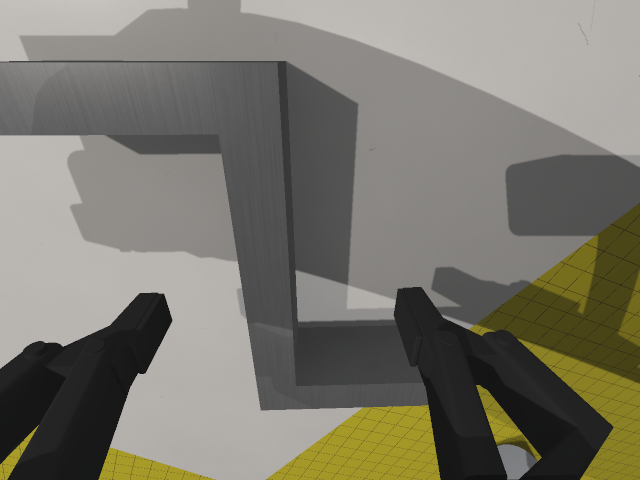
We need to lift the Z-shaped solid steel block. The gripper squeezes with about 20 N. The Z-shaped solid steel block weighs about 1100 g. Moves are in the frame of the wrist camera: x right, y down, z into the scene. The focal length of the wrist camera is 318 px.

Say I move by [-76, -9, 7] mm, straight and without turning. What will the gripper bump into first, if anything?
The Z-shaped solid steel block

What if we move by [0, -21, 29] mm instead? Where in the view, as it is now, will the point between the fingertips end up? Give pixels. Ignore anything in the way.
[291, 242]

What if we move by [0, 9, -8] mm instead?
[280, 338]

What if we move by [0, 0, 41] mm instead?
[293, 286]

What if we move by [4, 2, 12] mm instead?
[296, 303]

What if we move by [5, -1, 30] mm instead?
[301, 287]

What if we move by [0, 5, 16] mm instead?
[287, 308]
